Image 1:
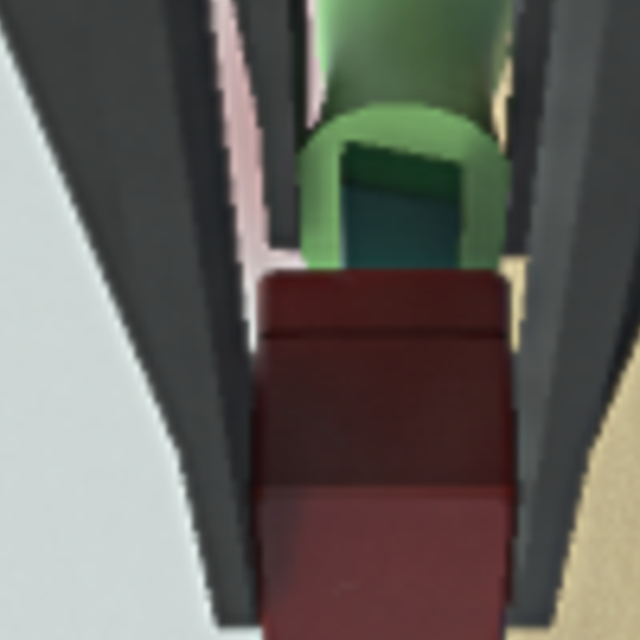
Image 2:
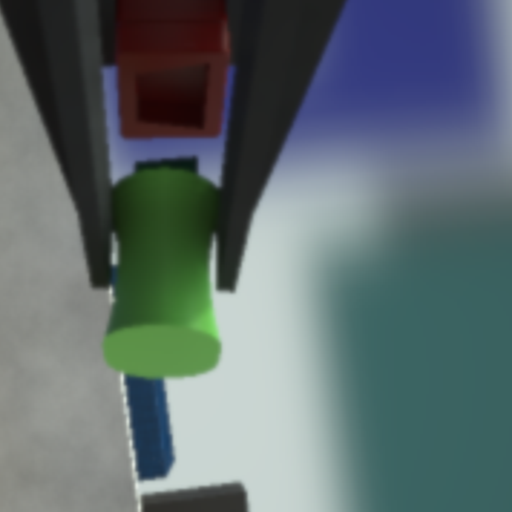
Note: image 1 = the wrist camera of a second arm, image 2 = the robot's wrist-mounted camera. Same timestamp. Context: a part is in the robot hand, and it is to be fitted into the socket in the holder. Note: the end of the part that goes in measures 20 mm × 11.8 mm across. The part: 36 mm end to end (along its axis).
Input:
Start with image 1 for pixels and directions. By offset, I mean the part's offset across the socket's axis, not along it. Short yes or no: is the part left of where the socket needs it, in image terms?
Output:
No
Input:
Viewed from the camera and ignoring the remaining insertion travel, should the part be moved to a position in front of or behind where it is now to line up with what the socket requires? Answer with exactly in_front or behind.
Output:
in_front
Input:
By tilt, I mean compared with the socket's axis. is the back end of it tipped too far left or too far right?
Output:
right
